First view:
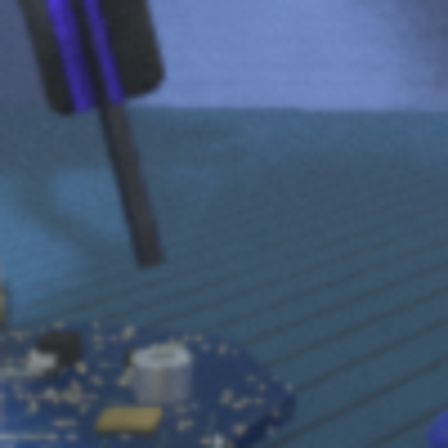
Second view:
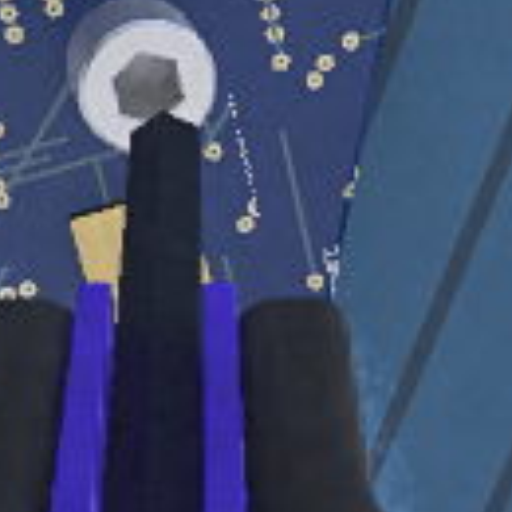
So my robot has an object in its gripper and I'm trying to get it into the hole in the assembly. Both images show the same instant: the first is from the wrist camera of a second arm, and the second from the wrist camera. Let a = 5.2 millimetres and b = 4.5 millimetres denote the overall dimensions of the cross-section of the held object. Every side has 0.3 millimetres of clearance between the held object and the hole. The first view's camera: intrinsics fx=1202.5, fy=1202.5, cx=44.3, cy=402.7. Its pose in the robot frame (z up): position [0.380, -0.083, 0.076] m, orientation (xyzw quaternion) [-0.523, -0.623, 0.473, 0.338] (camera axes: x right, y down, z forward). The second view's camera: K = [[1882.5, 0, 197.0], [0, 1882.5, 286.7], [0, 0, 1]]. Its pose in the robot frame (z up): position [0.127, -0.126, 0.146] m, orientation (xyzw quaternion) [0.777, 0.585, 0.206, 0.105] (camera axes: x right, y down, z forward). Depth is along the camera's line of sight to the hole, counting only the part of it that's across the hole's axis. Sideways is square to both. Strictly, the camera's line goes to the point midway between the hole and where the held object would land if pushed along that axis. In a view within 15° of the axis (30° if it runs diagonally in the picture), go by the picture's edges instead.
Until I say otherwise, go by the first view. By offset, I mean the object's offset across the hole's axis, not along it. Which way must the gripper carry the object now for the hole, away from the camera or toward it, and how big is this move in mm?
Toward the camera, 2 mm.
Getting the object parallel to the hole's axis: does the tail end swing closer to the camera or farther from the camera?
closer
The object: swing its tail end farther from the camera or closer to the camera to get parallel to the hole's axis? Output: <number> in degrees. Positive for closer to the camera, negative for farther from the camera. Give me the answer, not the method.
2
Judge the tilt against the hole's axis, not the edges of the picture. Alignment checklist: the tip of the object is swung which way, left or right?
right
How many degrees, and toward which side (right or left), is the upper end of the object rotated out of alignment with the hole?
12° to the left
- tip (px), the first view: x=151, y=264
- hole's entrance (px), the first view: x=161, y=355
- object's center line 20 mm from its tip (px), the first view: x=123, y=152
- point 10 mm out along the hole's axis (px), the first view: x=158, y=300
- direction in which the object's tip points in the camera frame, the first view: [0.27, 0.92, 0.27]
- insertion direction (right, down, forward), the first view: [0.07, 0.94, 0.32]
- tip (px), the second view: x=166, y=144
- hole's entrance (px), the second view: x=148, y=89
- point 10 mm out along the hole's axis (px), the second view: x=173, y=133
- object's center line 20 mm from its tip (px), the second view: x=161, y=279
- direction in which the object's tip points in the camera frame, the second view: [0.00, -0.46, 0.89]
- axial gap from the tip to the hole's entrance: 16 mm
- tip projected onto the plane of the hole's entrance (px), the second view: x=127, y=71
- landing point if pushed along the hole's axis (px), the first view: x=155, y=352
